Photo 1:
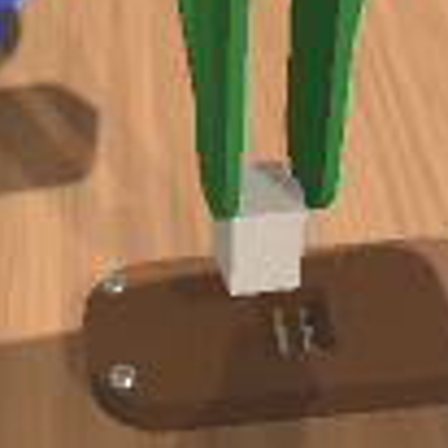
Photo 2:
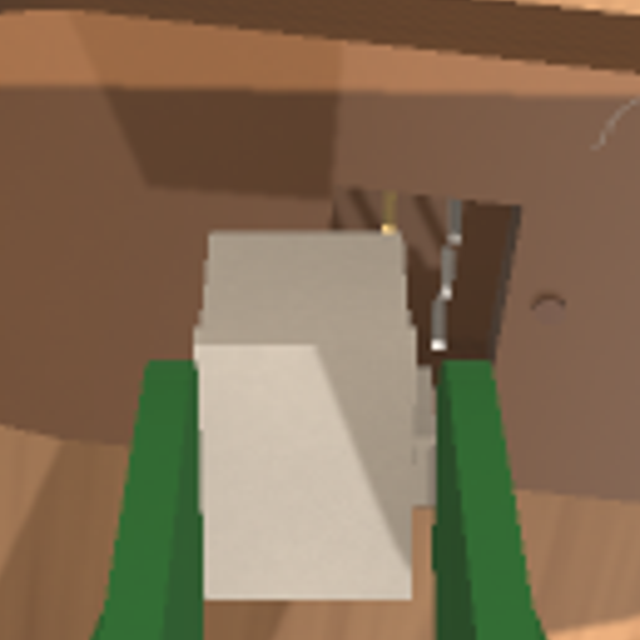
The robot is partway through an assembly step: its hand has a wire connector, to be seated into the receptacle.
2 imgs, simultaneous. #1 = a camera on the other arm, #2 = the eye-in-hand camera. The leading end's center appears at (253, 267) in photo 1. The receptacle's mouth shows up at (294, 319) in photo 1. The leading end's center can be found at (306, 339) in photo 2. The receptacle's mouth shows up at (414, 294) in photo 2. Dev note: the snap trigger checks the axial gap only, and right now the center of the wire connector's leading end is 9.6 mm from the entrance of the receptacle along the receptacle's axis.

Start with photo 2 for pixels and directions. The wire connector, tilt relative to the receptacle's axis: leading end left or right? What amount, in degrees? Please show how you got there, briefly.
Leading end at (306, 339)
10 mm back along its center line: (305, 429)
If it were straight, that would be at (295, 450)
The difference has a component of 8.9 px right
At about 18.34 px/mm, that's 8.9 / 18.34 = 0.5 mm
Its tail end leans asin(0.5 / 10) = 3° that way, so its leading end points left
Answer: Left, 3°
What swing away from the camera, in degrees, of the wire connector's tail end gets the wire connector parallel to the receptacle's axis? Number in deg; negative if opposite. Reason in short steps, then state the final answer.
Leading end at (306, 339)
10 mm back along its center line: (305, 429)
If it were straight, that would be at (295, 450)
The difference has a component of 20.6 px towards the camera
At about 14.18 px/mm, that's 20.6 / 14.18 = 1.5 mm
Its tail end leans asin(1.5 / 10) = 9° that way, so its leading end points away from the camera
Answer: 9
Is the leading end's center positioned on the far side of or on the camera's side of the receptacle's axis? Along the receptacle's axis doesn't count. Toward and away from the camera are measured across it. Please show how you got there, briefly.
Photo 2: leading end at (306, 339), receptacle at (414, 294)
Photo 1: leading end at (253, 267), receptacle at (294, 319)
Let g be the gap along the axis, d the offset away from photo 2's camera, and s the offset to the right in photo 2
s ≈ -6.3 mm
In photo 2 it looks 2.8 mm out along the axis: 0.59 g + 0.81 d + 0.03 s = 2.8
In photo 1 it looks 7.8 mm out along the axis: 0.71 g - 0.68 d + 0.18 s = 7.8
Solving: g = 9.5 mm, d = -3.2 mm
Answer: Camera's side
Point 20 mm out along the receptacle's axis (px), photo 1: (299, 226)
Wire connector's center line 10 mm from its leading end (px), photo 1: (255, 214)
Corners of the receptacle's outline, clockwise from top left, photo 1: (253, 291), (321, 285), (338, 349), (267, 355)
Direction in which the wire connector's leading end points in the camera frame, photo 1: [-0.02, 0.85, 0.52]
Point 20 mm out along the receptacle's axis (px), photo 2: (406, 508)
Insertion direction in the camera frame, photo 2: [0.06, -0.60, 0.80]
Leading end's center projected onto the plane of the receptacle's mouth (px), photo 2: (315, 244)
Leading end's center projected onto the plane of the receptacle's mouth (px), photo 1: (252, 310)
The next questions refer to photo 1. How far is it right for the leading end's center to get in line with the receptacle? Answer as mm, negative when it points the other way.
6.9
